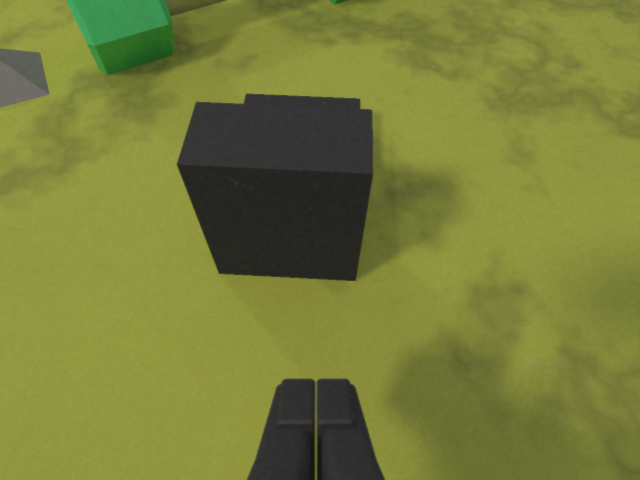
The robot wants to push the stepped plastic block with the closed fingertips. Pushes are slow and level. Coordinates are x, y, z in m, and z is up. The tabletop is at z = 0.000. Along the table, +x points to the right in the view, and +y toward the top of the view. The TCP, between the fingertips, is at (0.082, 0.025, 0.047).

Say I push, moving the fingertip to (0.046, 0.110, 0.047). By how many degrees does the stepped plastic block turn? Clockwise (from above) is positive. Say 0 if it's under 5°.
28
